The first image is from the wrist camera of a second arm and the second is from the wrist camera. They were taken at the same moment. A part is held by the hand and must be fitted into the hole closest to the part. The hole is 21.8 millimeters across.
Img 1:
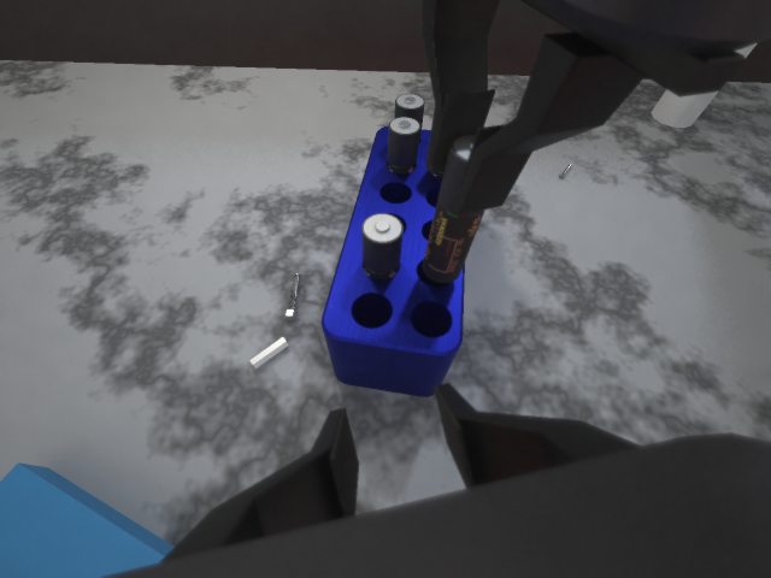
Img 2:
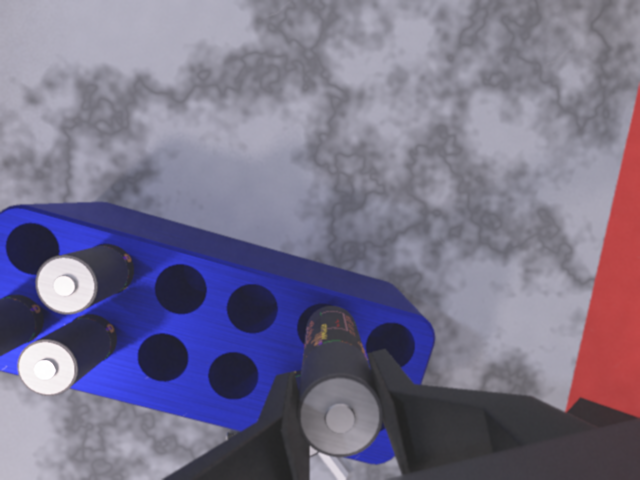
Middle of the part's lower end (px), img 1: (441, 268)
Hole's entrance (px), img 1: (435, 271)
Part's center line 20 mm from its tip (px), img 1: (449, 242)
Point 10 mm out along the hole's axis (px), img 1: (438, 260)
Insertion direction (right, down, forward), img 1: [-0.02, 0.55, 0.83]
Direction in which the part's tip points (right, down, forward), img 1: [-0.05, 0.58, 0.81]
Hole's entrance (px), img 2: (322, 327)
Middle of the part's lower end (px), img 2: (331, 330)
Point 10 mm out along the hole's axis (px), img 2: (323, 336)
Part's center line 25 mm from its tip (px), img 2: (333, 351)
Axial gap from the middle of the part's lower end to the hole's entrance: 7.2 mm
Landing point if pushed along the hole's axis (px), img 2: (330, 324)
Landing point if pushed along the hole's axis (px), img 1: (439, 276)

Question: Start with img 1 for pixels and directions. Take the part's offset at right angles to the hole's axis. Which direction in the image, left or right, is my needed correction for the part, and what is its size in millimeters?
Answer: Left, 2.6 mm

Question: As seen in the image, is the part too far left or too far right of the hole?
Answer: Too far right

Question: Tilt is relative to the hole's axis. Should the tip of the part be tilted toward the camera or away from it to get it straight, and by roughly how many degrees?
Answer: Away from the camera, 3°

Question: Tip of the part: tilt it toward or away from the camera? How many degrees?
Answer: Away, 3°

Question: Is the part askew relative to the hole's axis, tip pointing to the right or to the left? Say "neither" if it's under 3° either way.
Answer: neither

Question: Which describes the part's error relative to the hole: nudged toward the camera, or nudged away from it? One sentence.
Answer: It's nudged toward the camera.

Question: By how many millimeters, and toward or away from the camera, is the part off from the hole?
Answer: 2.8 mm toward the camera.

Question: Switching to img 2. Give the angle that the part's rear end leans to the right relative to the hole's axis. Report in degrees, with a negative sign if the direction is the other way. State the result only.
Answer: -2

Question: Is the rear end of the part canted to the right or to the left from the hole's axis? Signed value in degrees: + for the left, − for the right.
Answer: +2
